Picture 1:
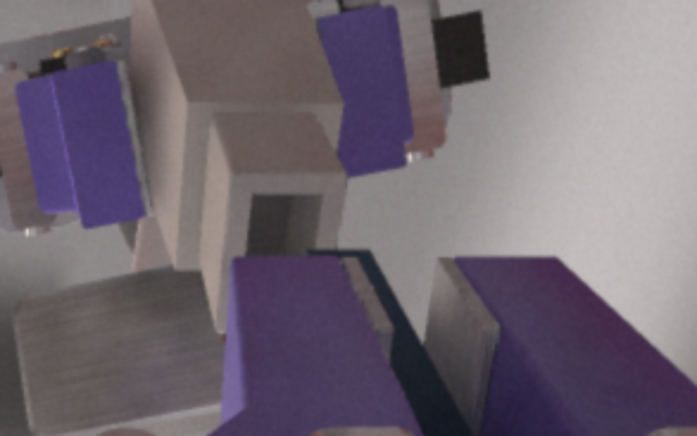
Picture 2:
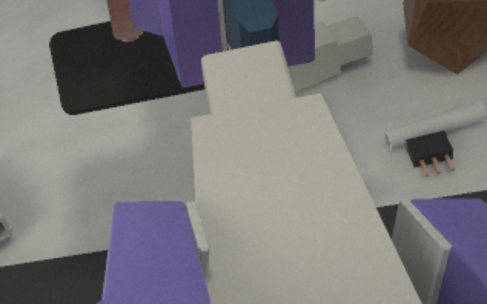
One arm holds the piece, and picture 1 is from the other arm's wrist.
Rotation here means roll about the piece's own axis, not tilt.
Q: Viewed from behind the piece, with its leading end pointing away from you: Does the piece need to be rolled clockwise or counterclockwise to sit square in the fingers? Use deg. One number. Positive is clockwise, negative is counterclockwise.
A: 13

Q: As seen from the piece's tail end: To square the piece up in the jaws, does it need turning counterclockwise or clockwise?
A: clockwise

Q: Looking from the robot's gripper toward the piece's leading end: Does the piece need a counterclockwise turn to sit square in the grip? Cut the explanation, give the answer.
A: no

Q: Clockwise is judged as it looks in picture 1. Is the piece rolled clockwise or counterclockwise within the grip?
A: clockwise
